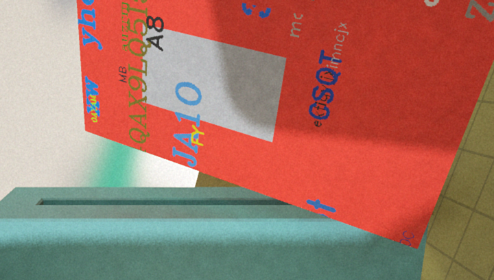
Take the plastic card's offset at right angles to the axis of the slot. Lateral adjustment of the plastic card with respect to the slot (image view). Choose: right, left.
Left
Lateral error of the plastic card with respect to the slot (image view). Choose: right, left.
Right
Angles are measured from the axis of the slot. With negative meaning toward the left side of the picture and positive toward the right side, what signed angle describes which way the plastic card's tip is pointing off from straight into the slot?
-5°
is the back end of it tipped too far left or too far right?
right
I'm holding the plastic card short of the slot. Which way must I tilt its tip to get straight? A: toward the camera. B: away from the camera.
A
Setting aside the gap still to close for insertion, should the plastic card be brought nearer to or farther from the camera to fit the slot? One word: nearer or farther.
farther
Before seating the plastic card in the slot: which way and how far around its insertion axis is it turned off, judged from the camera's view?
clockwise 28°
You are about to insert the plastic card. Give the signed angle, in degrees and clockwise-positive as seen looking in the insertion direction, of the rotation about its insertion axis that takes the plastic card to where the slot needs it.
-28°
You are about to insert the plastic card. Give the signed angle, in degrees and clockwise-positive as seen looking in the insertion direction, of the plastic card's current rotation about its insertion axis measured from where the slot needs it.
+28°
